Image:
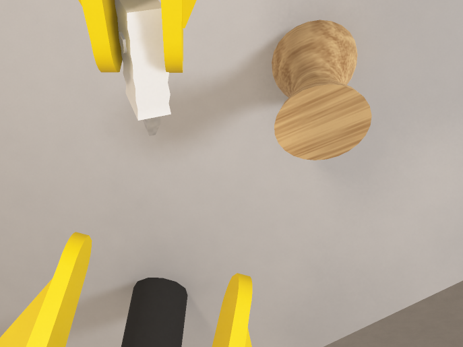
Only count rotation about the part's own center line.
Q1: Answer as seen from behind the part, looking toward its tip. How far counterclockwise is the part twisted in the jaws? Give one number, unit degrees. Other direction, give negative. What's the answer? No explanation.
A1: 19
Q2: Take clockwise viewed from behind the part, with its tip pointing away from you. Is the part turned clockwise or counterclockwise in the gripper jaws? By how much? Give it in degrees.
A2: Counterclockwise, 19°
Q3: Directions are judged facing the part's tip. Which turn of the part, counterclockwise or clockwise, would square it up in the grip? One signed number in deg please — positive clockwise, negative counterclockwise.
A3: -19
